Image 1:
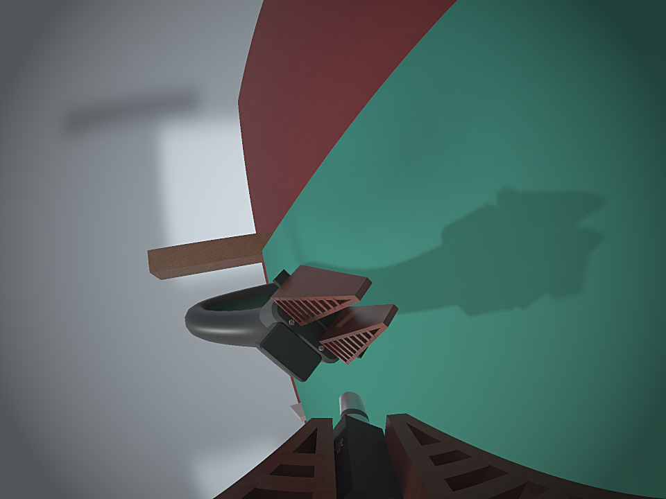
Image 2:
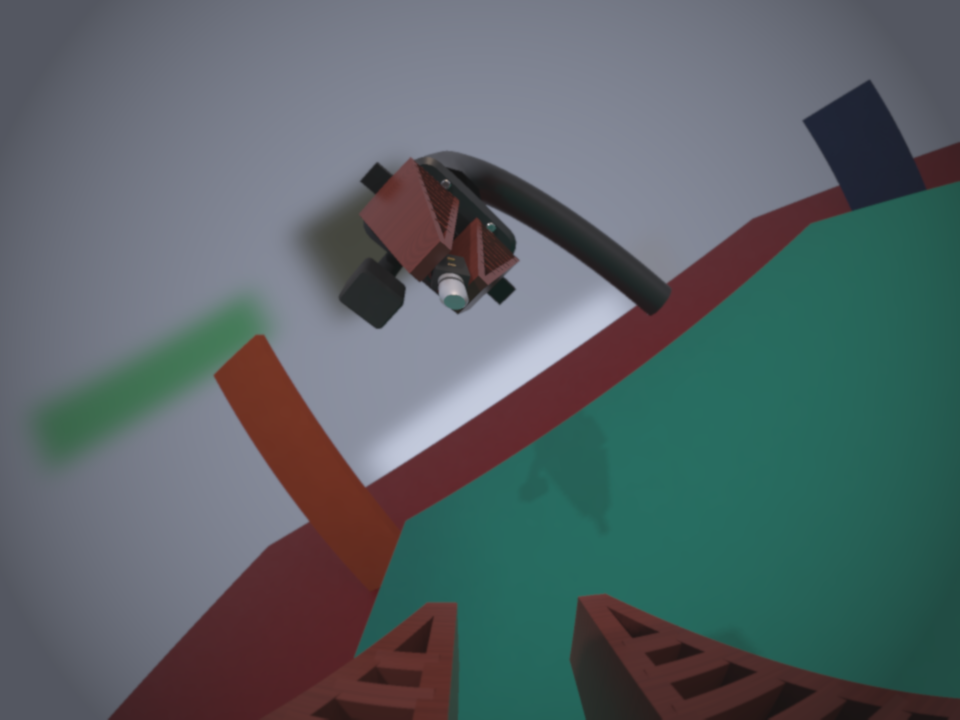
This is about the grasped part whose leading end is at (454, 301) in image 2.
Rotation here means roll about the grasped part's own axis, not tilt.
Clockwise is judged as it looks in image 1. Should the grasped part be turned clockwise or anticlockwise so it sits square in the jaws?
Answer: anticlockwise
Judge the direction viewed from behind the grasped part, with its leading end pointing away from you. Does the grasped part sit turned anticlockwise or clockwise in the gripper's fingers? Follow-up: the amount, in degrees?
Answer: clockwise, 30 degrees
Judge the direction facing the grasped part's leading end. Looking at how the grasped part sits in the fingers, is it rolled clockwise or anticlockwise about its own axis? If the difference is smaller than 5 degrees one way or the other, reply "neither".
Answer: anticlockwise
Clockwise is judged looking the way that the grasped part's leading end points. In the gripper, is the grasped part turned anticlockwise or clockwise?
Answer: clockwise
